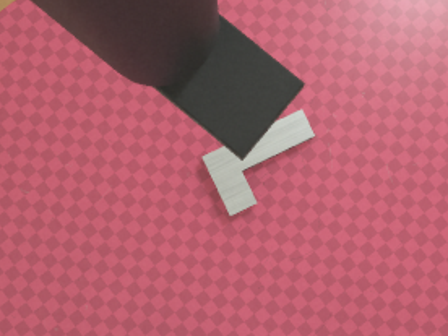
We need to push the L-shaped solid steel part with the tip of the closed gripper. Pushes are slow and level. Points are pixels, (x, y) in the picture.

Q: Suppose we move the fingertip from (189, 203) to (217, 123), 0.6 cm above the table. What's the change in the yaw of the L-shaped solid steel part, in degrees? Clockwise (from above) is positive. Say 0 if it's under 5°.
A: 31

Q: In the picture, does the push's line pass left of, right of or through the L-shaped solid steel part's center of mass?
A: Left of it

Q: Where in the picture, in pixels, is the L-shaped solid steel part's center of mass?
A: (252, 158)

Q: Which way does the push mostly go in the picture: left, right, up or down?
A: up
